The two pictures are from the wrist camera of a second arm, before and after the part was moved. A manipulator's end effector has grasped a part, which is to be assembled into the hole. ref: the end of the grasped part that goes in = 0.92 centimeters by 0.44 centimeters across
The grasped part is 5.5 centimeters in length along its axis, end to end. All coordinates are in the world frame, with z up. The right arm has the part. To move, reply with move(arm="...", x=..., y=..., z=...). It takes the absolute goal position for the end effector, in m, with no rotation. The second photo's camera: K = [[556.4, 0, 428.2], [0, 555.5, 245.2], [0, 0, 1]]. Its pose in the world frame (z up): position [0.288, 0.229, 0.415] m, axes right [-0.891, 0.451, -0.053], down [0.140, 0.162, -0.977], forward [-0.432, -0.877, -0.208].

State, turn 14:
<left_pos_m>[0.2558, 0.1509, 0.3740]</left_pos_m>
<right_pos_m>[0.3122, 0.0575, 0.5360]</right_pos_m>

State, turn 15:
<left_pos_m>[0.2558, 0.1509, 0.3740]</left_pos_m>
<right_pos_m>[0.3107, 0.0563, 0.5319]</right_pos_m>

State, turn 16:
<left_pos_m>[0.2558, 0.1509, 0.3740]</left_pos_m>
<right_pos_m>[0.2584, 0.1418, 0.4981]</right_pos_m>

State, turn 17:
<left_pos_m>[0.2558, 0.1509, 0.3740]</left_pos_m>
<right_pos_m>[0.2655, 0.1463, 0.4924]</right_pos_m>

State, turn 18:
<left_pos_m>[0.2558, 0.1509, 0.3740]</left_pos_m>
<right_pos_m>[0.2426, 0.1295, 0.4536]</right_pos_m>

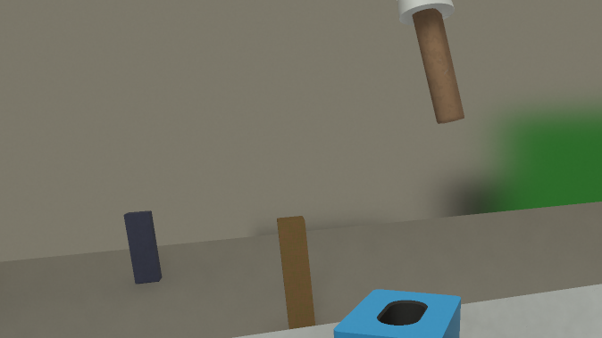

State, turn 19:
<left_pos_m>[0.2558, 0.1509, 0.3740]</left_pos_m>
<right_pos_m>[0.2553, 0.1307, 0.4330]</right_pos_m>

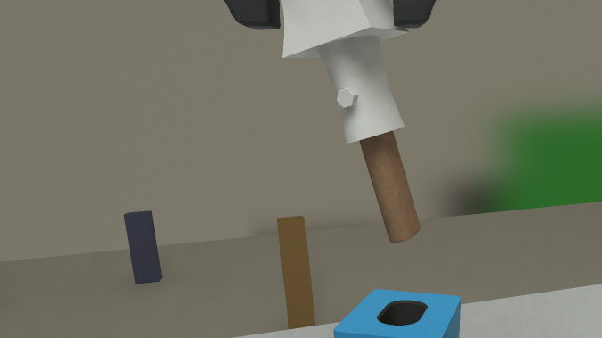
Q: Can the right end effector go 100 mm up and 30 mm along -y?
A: move(arm="right", x=0.2553, y=0.1007, z=0.5330)

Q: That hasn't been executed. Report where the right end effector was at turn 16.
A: [0.2584, 0.1418, 0.4981]
